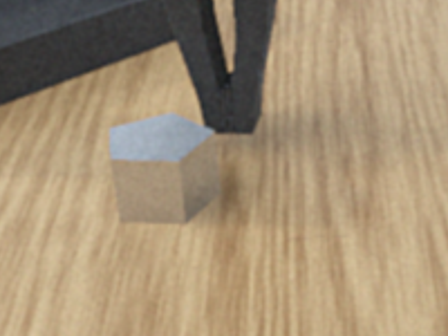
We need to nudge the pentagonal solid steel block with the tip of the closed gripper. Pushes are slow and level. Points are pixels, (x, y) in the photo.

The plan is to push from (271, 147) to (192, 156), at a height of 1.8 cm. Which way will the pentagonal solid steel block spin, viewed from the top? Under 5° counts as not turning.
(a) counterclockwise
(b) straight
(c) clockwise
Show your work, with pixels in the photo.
In the photo, it goes mostly left.
The center of mass is at (161, 169). Projected to the push's height, it's at (160, 160).
The push's line passes through the center of mass.
Pushing left, through the center of mass, slides it with almost no turn.
Answer: b
